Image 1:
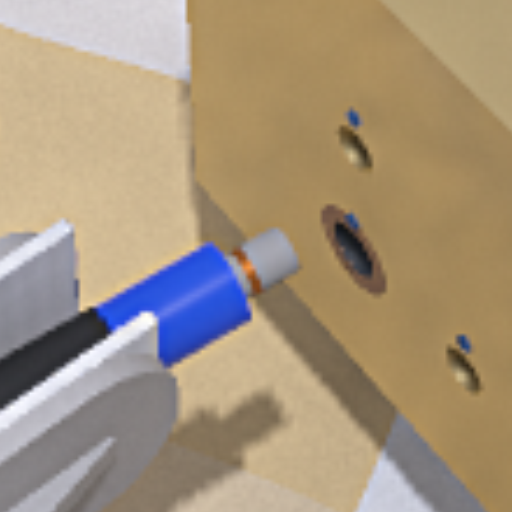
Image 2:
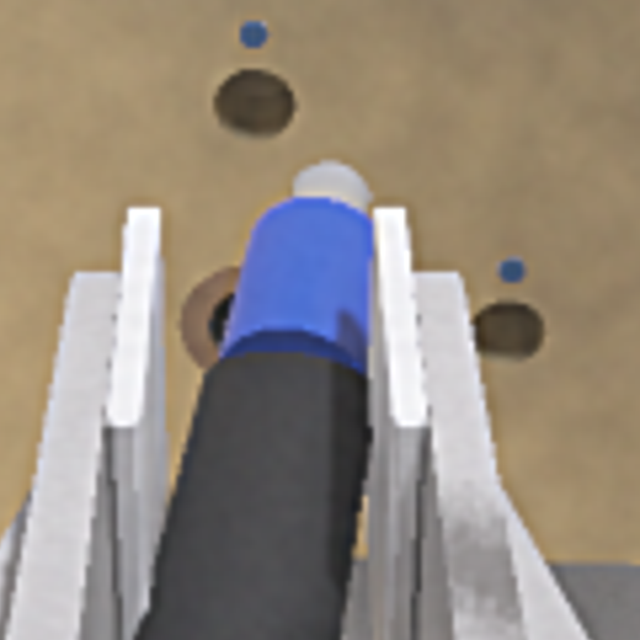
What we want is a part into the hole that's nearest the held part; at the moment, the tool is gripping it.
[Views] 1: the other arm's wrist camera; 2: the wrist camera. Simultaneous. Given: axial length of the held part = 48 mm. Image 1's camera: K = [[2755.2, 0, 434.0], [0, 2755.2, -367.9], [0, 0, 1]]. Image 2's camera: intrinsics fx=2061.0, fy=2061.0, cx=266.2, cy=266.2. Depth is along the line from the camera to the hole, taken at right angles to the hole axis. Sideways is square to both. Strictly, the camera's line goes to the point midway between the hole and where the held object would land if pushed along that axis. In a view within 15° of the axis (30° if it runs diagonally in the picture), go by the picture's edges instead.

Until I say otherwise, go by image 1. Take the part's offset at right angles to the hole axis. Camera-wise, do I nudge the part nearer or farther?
farther
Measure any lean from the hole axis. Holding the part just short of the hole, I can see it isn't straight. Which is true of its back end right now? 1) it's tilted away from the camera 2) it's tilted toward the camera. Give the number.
1
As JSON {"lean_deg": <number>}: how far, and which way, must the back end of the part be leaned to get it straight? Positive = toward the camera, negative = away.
{"lean_deg": 6}
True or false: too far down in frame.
True
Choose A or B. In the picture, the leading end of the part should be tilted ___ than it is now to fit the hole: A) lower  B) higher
B
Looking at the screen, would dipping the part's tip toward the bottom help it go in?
No
